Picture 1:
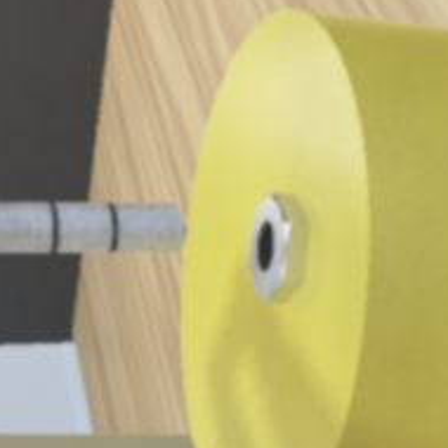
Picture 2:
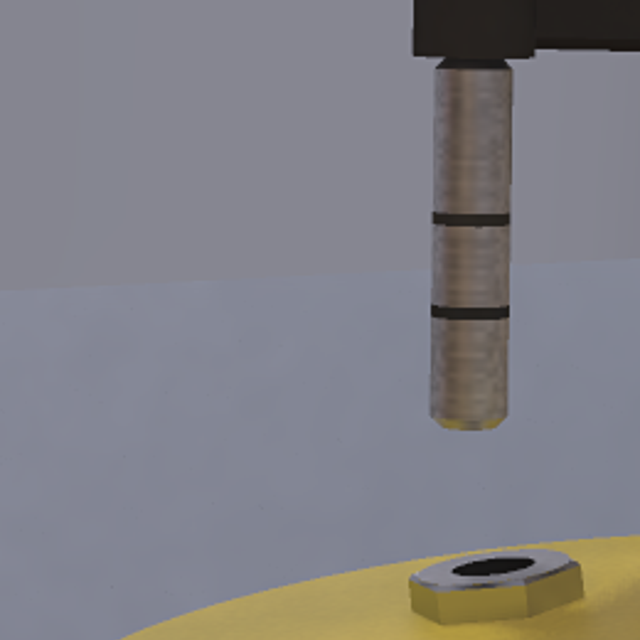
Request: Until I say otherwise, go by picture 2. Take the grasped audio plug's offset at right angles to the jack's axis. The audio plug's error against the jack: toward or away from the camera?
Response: Away
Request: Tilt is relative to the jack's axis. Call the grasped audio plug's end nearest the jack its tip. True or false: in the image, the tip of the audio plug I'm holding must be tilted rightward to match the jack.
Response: True
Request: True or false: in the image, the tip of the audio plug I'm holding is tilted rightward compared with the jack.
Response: False
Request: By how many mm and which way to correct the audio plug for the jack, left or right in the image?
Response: 0.7 mm right
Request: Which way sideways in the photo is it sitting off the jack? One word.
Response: left
